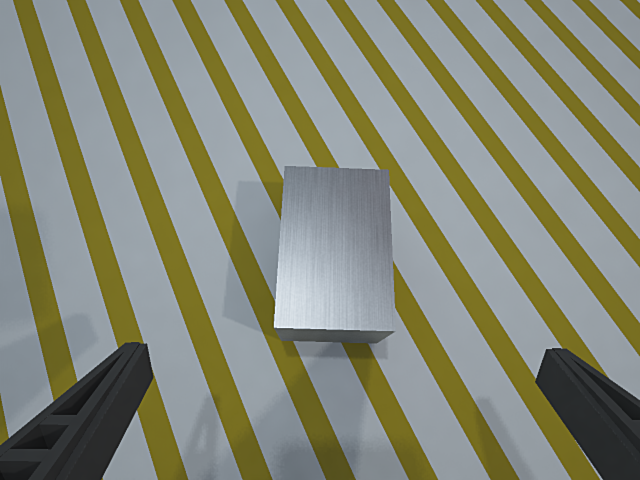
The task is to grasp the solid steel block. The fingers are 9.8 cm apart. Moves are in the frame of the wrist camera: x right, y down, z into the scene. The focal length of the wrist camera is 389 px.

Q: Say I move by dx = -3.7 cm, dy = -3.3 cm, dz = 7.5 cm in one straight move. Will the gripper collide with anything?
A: Yes
